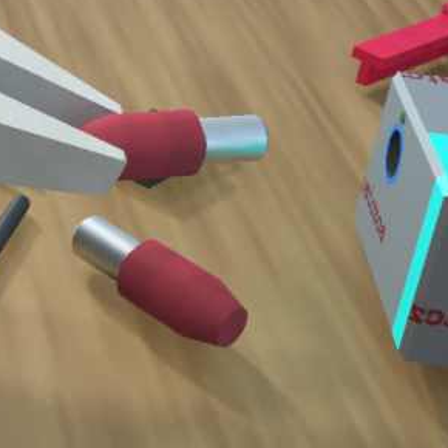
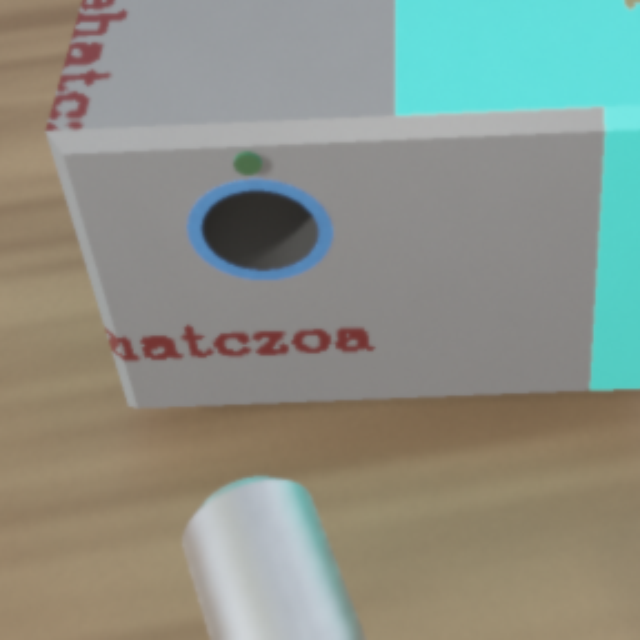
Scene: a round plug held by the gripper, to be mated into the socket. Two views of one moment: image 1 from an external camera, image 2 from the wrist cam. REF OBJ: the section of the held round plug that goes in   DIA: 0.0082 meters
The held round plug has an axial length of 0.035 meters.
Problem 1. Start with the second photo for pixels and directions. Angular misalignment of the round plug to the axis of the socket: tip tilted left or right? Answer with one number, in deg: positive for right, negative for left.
-21
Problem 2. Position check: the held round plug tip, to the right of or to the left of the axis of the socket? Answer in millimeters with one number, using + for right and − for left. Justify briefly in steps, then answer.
Tip at (242, 507), socket at (260, 231)
Gap along the axis ≈ 23.6 mm
Pushed straight in, it lands at (268, 229)
Its miss has a component of 8.2 px right
Scale that way ≈ 13.49 px/mm
Offset = 8.2 / 13.49 = 0.6 mm
Final answer: 0.6
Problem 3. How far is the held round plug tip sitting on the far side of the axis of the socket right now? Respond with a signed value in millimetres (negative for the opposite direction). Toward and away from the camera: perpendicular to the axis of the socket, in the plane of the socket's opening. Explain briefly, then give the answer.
The second photo: tip at (242, 507), socket at (260, 231)
The first photo: tip at (261, 137), socket at (393, 153)
Let g be the gap along the axis, d the offset away from the second photo's camera, and s the offset to the right in the second photo
s ≈ 0.6 mm
In the second photo it looks 16.9 mm out along the axis: 0.73 g + 0.69 d = 16.9
In the first photo it looks 0.2 mm across the axis (down is positive): 0.8 d + 0.59 s = 0.2
Solving: g = 23.3 mm, d = -0.2 mm
Final answer: -0.2
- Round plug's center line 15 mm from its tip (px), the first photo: (183, 142)
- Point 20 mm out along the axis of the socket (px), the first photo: (280, 139)
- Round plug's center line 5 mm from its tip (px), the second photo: (266, 576)
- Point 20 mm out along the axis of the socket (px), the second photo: (237, 459)
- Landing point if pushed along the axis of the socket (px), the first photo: (394, 154)
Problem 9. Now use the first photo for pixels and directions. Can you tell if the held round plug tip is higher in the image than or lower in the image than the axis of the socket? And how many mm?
0.2 mm lower
